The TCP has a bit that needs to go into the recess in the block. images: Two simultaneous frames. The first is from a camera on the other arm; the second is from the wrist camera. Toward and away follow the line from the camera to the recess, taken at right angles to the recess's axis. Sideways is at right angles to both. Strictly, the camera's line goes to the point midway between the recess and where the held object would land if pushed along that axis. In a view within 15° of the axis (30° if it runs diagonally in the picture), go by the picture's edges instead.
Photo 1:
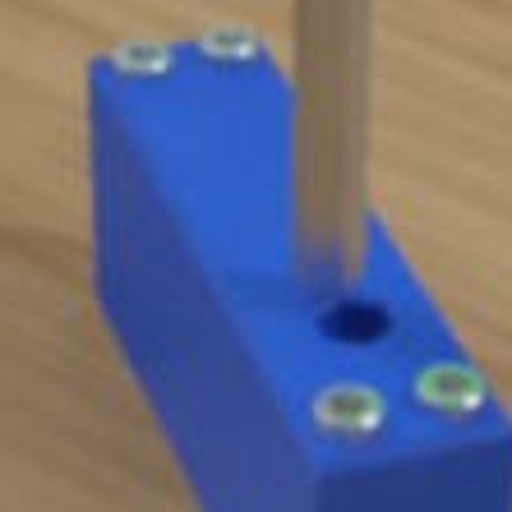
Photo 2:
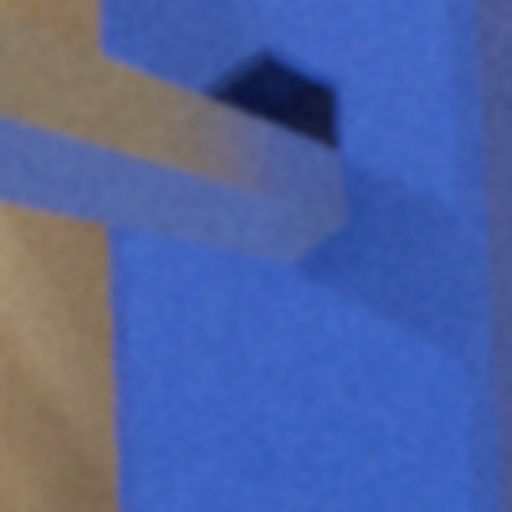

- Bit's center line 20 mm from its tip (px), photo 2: [162, 156]
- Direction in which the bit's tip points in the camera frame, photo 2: [0.03, 0.04, 1.00]
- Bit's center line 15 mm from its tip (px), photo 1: [329, 141]
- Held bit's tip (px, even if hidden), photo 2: [285, 195]
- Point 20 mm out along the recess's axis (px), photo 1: [360, 140]
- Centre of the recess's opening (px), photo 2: [271, 126]
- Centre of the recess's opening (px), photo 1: [353, 320]
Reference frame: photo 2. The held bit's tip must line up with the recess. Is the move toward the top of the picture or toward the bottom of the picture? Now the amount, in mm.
3 mm up
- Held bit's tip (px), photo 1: [327, 278]
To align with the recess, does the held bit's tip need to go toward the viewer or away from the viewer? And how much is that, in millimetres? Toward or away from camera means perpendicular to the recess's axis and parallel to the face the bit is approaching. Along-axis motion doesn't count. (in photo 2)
3 mm away
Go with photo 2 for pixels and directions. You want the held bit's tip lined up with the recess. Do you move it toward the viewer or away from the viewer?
Away
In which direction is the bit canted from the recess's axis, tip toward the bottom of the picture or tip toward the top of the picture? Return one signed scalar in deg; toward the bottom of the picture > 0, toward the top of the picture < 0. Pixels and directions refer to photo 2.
-2
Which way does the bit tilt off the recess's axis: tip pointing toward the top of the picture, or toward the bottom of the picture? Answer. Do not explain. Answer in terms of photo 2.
Up
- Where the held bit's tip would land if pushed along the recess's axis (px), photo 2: [298, 201]
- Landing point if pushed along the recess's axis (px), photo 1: [327, 299]
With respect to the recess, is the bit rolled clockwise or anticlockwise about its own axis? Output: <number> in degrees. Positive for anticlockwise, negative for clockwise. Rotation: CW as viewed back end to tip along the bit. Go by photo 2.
4
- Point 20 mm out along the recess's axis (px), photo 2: [147, 60]
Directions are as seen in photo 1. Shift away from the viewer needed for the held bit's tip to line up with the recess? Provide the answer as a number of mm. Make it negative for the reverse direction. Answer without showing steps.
-3
